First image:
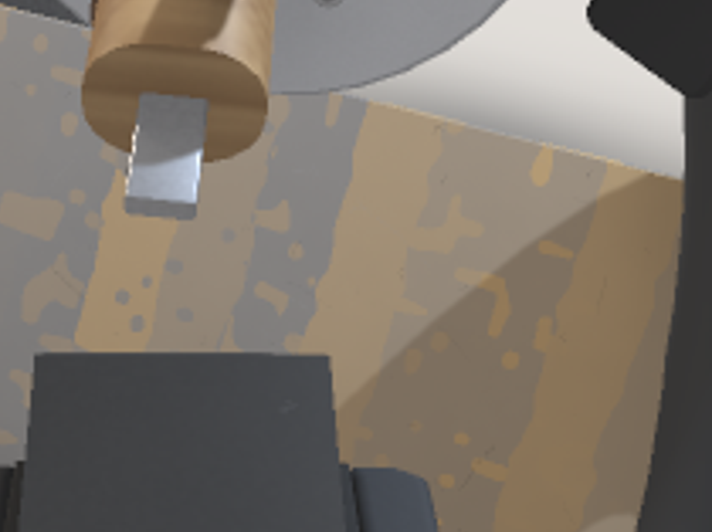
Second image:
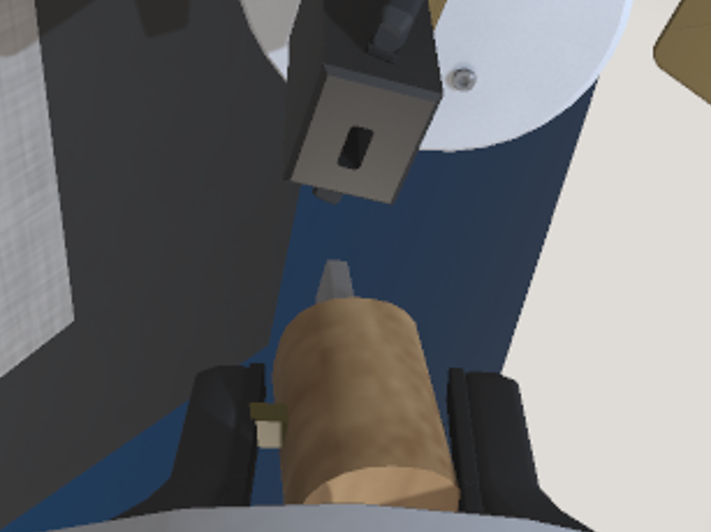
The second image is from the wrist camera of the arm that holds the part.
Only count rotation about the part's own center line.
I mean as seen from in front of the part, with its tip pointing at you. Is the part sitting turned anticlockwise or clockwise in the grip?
Anticlockwise
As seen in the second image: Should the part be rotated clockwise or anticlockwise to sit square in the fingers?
Anticlockwise
